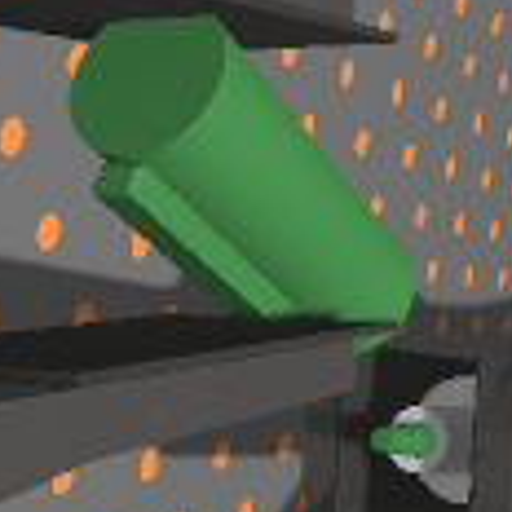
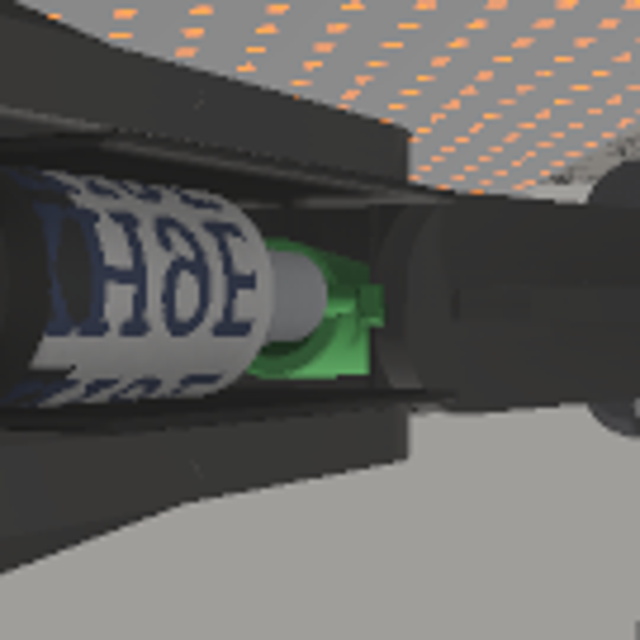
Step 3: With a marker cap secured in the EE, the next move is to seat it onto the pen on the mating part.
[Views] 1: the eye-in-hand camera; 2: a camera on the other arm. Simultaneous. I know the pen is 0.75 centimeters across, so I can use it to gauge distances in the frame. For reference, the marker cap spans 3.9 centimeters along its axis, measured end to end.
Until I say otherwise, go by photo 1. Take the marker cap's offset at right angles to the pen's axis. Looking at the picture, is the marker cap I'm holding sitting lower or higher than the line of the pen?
higher
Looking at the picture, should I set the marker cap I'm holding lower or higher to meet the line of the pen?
lower
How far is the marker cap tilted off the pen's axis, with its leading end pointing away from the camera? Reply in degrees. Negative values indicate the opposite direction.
1
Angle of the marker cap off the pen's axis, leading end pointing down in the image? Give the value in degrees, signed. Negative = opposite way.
17
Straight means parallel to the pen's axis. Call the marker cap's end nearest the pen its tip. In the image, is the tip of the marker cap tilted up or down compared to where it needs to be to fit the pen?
down
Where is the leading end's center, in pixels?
(351, 292)
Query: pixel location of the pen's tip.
(381, 439)
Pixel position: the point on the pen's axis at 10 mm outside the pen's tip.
(335, 438)
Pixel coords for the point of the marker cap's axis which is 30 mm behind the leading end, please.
(202, 135)
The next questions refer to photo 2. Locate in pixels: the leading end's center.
(273, 308)
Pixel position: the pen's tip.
(344, 298)
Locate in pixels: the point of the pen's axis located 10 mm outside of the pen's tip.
(401, 300)
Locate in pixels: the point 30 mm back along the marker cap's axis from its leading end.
(346, 317)
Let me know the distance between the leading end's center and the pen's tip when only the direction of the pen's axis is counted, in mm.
10.2 mm
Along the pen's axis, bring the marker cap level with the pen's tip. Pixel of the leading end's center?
(211, 306)
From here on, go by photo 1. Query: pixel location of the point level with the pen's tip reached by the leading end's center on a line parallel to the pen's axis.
(397, 302)
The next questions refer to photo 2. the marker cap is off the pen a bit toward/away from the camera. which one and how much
away, 13.2 mm
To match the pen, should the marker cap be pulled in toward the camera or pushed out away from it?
Pulled in
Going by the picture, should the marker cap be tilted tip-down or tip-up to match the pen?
tip-down
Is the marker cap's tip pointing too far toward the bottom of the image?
No
